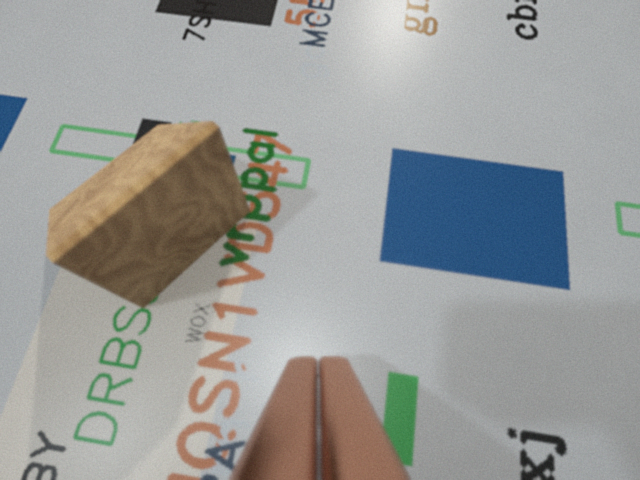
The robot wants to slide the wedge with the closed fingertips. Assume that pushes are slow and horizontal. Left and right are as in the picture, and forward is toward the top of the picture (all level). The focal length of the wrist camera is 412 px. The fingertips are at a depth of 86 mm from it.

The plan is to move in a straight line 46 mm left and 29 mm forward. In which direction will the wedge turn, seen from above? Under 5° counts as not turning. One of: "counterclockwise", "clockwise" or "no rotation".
clockwise

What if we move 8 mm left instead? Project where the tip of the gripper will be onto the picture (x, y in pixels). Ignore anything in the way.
(277, 365)

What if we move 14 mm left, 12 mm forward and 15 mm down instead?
(262, 321)

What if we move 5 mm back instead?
(318, 393)

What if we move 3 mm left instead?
(302, 365)

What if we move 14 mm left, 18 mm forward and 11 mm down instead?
(263, 293)
